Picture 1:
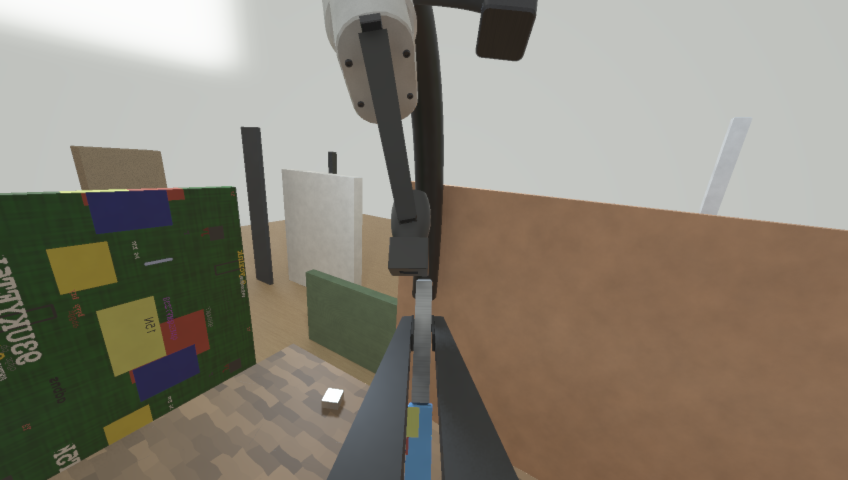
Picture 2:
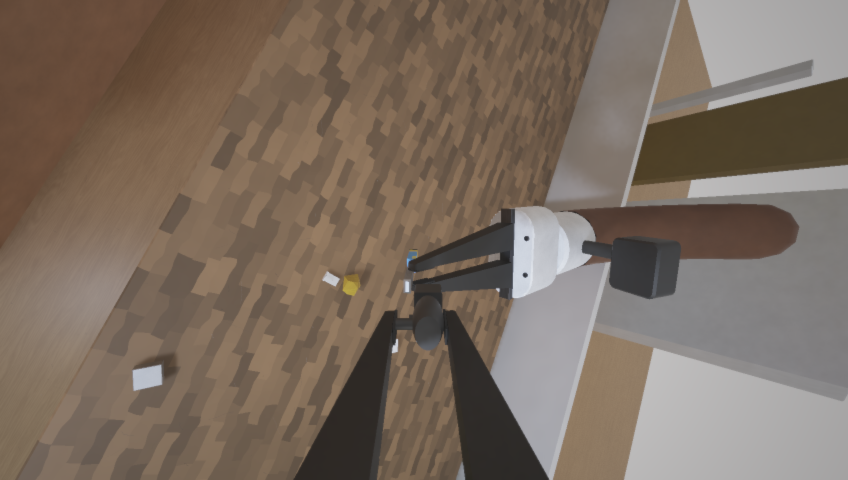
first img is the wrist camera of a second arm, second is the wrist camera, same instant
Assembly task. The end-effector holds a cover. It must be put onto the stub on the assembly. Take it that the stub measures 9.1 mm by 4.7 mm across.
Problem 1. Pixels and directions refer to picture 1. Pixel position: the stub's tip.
x=424, y=279
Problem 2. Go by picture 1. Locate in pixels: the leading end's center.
x=408, y=272
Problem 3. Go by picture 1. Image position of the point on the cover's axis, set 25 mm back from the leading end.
x=410, y=229
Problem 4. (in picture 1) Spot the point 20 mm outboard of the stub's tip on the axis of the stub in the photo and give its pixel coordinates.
x=425, y=247
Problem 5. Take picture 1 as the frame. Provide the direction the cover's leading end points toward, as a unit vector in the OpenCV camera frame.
[-0.02, 0.94, -0.33]
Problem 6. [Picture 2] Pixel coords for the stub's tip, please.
x=407, y=286
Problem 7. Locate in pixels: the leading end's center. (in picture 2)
x=428, y=299
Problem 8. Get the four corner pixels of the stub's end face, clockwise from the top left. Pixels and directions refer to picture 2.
x=405, y=281, x=409, y=281, x=409, y=292, x=405, y=292
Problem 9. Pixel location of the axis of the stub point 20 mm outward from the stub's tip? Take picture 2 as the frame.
x=405, y=296
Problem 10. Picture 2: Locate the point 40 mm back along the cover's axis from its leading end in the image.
x=427, y=326
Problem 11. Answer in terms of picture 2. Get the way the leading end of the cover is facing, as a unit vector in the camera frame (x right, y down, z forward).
[0.02, -0.17, 0.99]
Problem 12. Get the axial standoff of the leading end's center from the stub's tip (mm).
1 mm
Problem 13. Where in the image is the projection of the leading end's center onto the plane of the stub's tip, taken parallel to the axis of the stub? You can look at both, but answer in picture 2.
x=428, y=299
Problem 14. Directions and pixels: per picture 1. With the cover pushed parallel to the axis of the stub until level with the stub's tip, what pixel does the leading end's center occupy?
x=408, y=274
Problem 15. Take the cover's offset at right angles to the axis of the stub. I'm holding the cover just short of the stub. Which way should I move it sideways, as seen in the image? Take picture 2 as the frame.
Left.
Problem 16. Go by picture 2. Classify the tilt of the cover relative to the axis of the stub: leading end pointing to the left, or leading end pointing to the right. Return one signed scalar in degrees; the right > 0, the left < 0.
1
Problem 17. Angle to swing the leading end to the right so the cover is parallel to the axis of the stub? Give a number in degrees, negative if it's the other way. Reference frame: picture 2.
-1
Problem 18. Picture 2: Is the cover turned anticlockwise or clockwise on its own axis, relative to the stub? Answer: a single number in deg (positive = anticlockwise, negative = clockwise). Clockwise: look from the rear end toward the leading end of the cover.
1
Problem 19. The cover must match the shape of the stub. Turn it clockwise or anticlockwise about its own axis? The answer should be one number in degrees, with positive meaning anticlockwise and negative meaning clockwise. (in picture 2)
-1
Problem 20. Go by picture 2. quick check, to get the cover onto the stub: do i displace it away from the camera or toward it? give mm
toward the camera, 7 mm
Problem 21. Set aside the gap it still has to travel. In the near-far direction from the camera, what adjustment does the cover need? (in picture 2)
Move it nearer the camera.
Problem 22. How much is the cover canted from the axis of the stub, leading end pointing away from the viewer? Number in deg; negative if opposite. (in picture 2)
-1
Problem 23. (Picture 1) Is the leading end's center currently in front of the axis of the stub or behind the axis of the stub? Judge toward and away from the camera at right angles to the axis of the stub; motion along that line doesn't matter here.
in front
